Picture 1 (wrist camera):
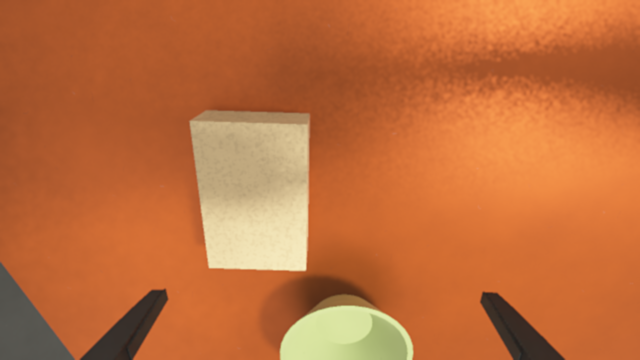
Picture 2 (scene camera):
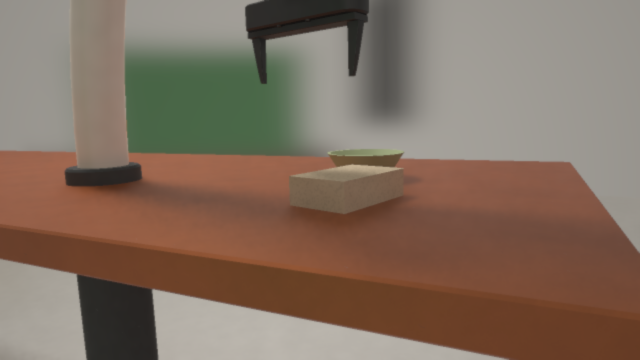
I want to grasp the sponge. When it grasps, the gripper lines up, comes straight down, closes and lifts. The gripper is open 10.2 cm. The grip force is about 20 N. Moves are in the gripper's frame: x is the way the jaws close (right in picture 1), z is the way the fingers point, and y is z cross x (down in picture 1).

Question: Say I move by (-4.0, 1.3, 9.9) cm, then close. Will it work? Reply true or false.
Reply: true
